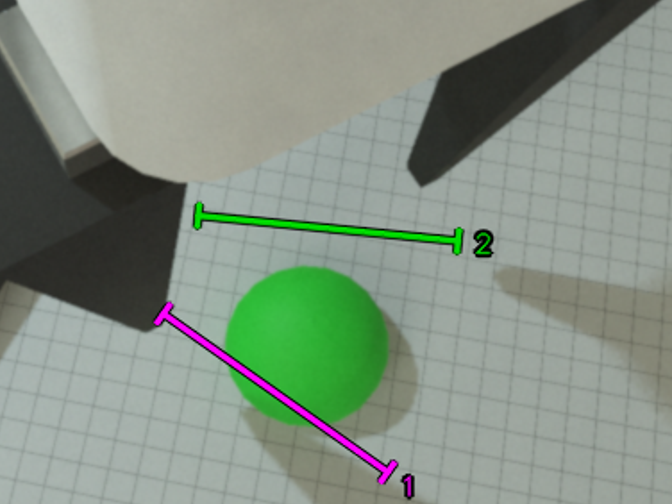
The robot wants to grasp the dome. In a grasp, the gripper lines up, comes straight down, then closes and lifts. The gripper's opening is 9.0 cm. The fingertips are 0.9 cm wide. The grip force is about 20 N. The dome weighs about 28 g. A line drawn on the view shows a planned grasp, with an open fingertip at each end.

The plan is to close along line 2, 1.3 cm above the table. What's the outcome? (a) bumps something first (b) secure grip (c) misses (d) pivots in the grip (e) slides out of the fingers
c
